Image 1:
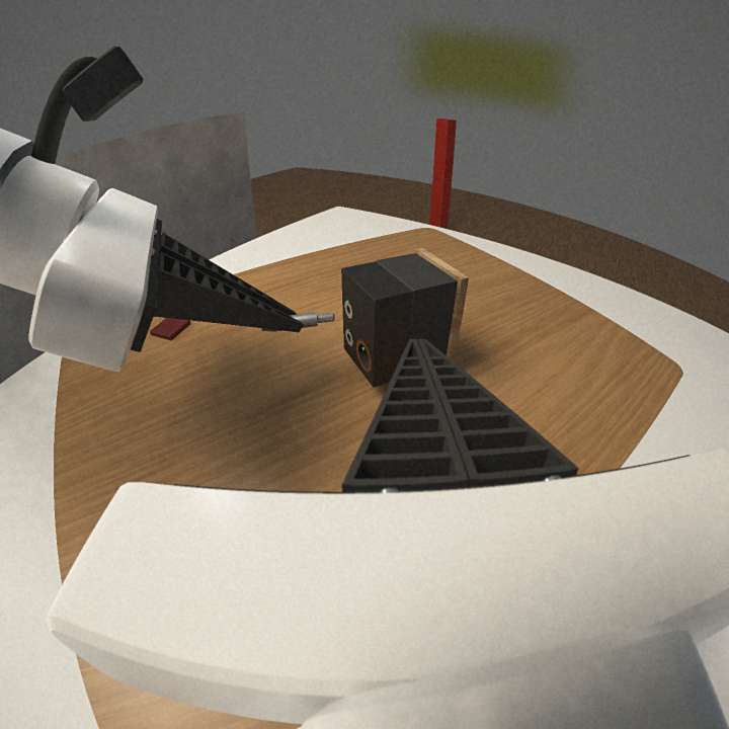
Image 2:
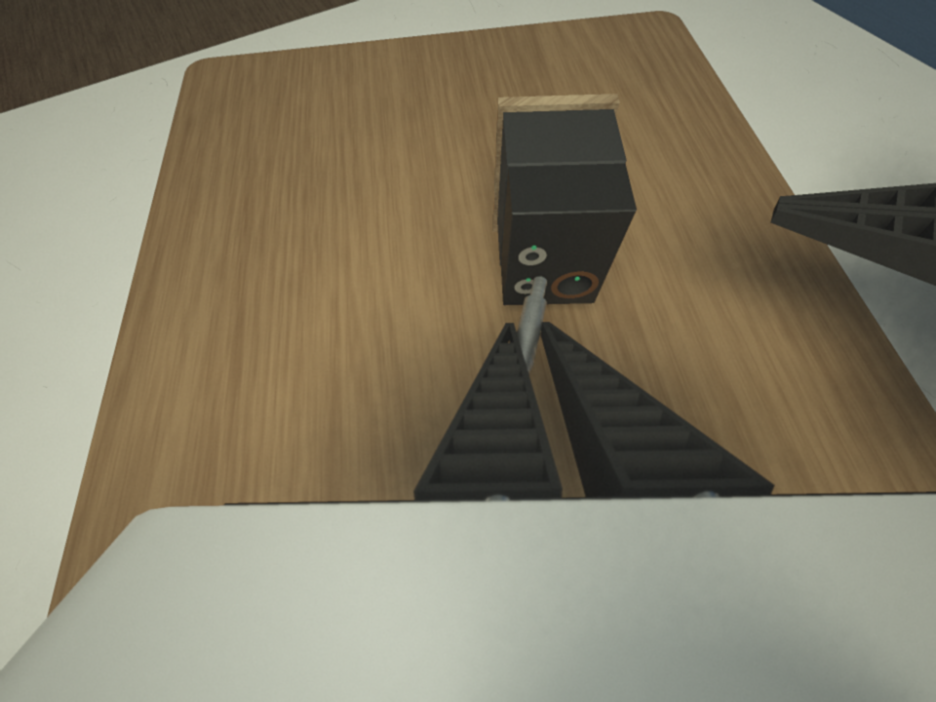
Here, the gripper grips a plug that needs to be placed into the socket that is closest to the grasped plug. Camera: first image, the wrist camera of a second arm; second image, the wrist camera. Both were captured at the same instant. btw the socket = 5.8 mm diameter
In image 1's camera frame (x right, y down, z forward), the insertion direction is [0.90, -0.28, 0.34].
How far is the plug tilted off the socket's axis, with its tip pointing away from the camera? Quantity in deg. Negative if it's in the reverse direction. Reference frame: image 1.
-14

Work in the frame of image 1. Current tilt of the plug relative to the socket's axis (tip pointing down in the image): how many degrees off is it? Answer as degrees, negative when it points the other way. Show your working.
Tip at x=334, y=316
20 mm back along its center line: x=302, y=320
If it were straight, that would be at x=304, y=324
The difference has a component of 4.3 px up in the image
At about 1.62 px/mm, that's 4.3 / 1.62 = 2.7 mm
Its back end leans asin(2.7 / 20) = 8° that way, so its tip points down in the image
Answer: 8

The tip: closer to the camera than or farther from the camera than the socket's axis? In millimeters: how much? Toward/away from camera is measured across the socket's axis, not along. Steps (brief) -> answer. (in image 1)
Image 1: tip at x=334, y=316, socket at x=348, y=309
Image 2: tip at x=540, y=279, socket at x=532, y=256
Let g be the gap along the axis, d the offset away from image 1's camera, and s the offset downward in image 1
s ≈ 2.2 mm
In image 1 it looks 9.6 mm out along the axis: 0.94 g + 0.34 d = 9.6
In image 2 it looks 2.4 mm across the axis (right is positive): -0.92 d + 0.4 s = 2.4
Solving: g = 10.8 mm, d = -1.7 mm
Answer: closer, 1.7 mm

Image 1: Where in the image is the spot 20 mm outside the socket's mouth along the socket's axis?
x=319, y=317

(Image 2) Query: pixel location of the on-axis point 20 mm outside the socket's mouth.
x=536, y=297

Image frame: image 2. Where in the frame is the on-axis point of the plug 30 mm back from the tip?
x=526, y=343

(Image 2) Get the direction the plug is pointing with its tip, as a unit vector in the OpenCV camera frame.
[0.25, -0.88, 0.40]

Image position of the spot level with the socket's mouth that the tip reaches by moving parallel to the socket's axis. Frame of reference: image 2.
x=538, y=257

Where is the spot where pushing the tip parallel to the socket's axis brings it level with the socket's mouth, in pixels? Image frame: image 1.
x=350, y=312
